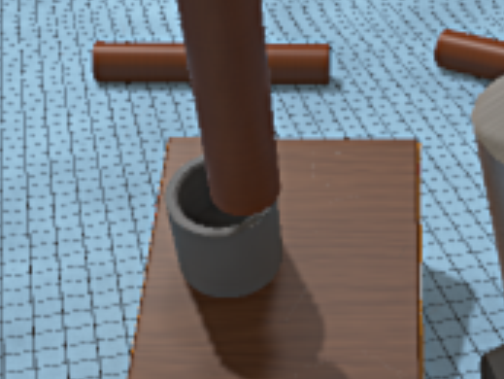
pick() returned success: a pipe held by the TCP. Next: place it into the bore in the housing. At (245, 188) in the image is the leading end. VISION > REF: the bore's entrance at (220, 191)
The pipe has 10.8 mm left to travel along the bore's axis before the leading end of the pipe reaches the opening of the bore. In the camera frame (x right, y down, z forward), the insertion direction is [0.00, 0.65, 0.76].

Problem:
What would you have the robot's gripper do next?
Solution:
Shift the pipe 7 mm left and 9 mm away from the camera. Then push it straight in.
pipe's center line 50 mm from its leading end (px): (227, 59)
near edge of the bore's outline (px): (225, 225)
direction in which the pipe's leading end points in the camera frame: [0.00, 0.65, 0.76]
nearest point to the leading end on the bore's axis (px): (216, 167)
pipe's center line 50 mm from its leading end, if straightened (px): (227, 59)
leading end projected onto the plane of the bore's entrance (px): (248, 212)
